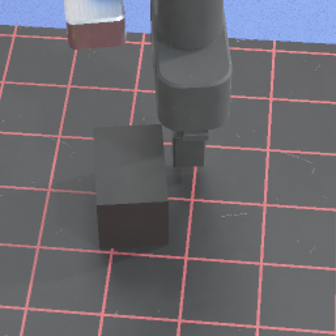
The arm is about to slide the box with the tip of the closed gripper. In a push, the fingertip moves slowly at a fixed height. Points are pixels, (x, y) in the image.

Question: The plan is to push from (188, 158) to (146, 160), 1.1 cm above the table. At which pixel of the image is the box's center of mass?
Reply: (130, 186)

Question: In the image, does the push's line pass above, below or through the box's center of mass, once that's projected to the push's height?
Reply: Above it

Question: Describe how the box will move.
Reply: It slides, and turns counterclockwise by about 25° (seen from above).
